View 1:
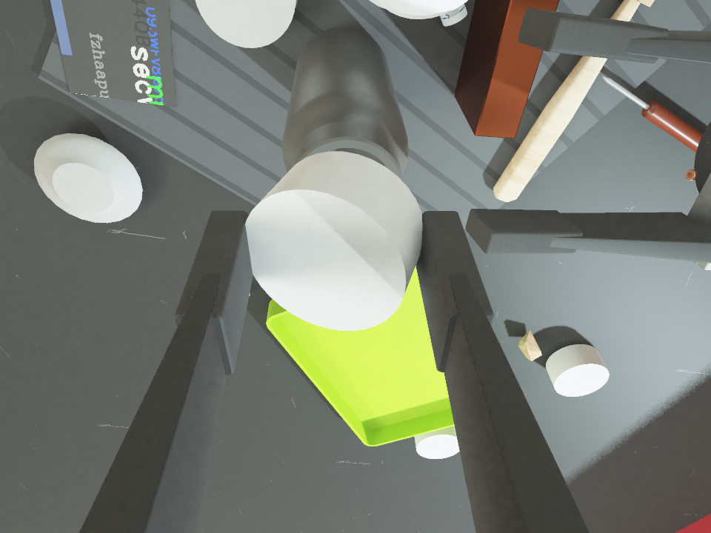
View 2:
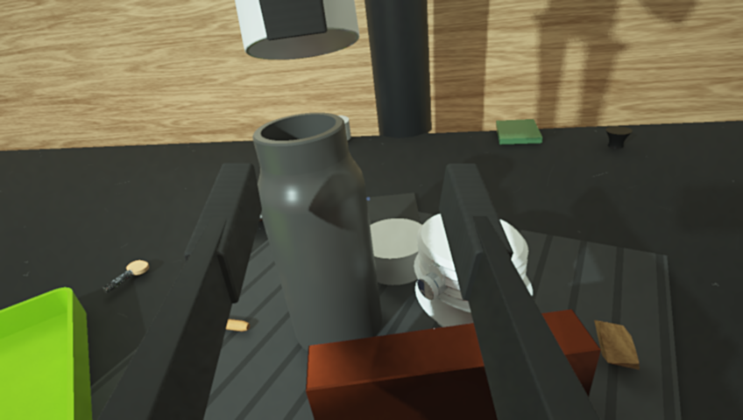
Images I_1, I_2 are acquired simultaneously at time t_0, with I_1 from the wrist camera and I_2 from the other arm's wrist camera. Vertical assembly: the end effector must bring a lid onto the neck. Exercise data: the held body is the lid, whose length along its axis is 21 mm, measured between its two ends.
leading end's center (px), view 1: [348, 223]
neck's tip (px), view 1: [347, 190]
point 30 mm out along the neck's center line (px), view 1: [349, 243]
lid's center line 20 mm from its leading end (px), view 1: [322, 265]
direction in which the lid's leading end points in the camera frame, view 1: [0.33, -0.60, 0.73]
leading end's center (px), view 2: [303, 46]
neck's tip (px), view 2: [298, 126]
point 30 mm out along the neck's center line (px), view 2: [283, 51]
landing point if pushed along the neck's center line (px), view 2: [317, 123]
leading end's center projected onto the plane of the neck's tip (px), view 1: [346, 170]
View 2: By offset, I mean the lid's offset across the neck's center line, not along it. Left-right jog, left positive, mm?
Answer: 8.0 mm
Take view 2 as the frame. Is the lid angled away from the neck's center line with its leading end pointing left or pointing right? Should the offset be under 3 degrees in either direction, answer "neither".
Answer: neither
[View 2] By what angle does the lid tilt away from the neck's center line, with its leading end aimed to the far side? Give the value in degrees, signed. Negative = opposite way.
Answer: -21
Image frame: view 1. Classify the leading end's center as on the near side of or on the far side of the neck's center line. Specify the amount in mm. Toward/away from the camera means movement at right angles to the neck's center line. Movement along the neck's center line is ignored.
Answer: near side, 8.0 mm
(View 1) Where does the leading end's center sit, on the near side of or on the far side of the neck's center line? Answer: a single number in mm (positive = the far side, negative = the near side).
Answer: -8.0
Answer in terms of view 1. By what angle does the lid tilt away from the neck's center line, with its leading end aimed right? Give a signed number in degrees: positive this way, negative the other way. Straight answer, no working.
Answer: 21
